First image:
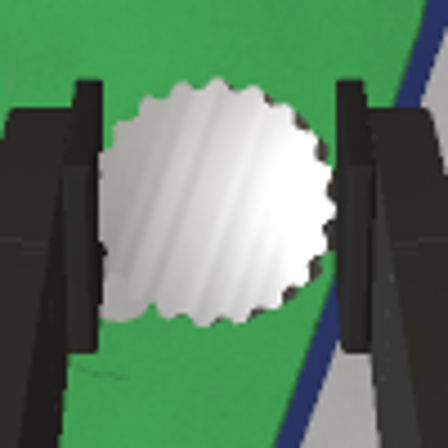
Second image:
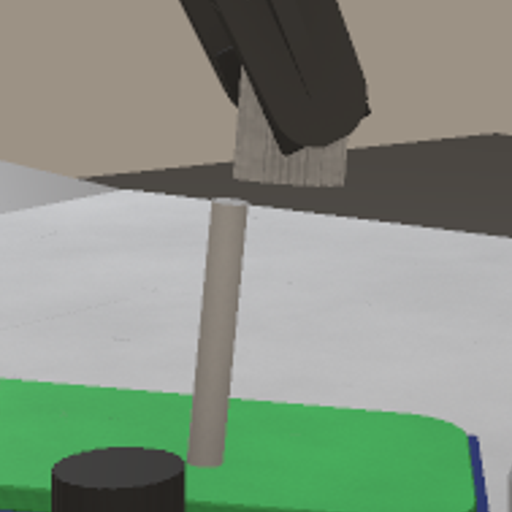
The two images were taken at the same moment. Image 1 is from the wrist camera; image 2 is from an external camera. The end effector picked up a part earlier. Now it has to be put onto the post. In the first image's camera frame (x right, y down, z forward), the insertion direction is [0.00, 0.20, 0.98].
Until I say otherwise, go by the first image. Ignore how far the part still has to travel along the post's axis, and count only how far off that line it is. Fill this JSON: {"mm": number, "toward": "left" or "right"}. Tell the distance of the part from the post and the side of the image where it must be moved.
{"mm": 9.7, "toward": "left"}

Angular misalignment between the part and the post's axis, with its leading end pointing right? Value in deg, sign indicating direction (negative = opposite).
5

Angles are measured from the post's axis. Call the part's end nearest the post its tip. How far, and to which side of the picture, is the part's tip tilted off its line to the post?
5° to the right

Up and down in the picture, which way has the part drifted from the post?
Up

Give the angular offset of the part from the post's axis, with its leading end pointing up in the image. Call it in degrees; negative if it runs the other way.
0

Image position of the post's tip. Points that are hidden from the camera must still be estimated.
[118, 285]

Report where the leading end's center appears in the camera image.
[234, 205]

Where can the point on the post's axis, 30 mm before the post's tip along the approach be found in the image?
[99, 299]

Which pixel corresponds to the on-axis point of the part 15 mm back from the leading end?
[216, 203]

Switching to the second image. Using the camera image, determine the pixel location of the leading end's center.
[288, 180]

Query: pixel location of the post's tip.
[230, 201]

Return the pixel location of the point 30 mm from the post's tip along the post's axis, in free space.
[247, 24]

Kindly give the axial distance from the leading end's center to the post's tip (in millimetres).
5.6 mm

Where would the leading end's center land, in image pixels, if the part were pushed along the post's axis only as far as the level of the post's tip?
[285, 214]

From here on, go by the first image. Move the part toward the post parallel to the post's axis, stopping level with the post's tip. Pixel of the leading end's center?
[233, 205]

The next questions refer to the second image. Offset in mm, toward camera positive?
7.5 mm

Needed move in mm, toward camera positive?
-7.5 mm

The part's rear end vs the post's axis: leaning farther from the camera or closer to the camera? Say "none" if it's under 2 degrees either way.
Farther

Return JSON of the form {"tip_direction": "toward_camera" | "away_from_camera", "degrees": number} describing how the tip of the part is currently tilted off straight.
{"tip_direction": "toward_camera", "degrees": 5}
